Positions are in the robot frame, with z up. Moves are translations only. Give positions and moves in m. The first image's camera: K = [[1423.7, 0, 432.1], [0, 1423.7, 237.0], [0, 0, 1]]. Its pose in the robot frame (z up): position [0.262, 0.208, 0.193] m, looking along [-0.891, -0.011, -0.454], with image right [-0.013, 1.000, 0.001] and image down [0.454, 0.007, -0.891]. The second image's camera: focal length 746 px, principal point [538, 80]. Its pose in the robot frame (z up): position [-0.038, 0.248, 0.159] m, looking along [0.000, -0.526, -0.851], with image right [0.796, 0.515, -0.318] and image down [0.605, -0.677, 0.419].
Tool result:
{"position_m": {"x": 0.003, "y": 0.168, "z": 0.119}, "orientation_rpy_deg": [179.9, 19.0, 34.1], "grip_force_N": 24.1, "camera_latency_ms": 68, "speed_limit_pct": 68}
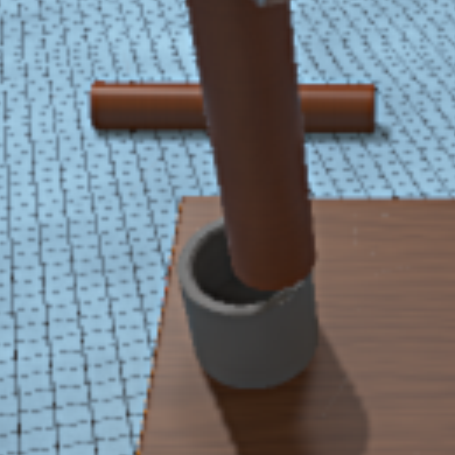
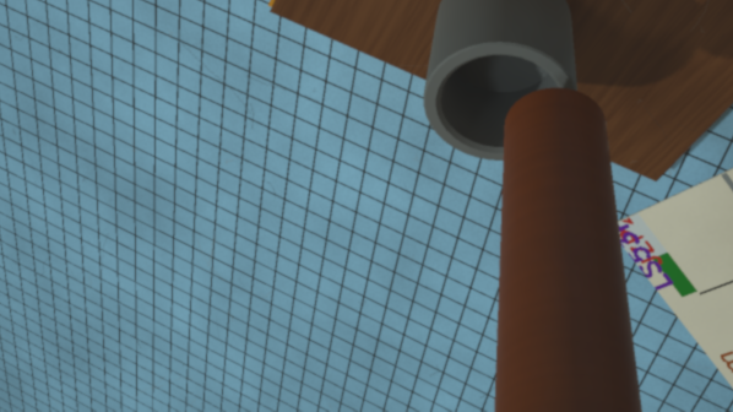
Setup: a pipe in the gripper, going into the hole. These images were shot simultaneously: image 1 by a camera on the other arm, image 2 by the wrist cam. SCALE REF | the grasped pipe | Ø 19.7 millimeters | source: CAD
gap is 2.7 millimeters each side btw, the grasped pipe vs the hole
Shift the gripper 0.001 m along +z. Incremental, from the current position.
{"x": 0.000, "y": 0.000, "z": 0.001}
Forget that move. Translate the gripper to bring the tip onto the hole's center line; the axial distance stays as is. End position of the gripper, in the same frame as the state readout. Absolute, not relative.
{"x": -0.004, "y": 0.159, "z": 0.122}
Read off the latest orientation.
[179.9, 19.0, 34.1]
